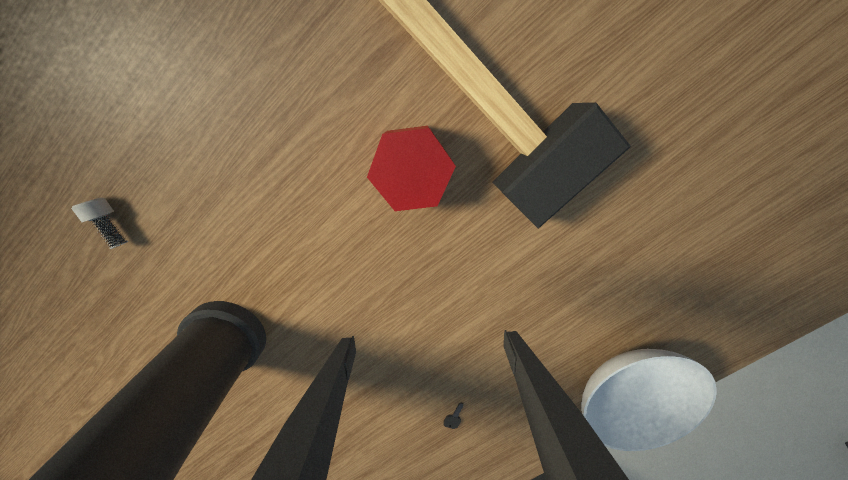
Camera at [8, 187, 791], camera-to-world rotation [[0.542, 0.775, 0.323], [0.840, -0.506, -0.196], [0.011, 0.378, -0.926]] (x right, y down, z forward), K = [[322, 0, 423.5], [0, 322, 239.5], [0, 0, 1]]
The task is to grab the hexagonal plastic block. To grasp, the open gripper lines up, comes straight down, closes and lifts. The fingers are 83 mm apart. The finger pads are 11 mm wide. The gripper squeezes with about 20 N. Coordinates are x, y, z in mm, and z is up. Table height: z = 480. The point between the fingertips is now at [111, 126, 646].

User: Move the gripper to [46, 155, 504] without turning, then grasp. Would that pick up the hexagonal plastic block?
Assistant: Yes
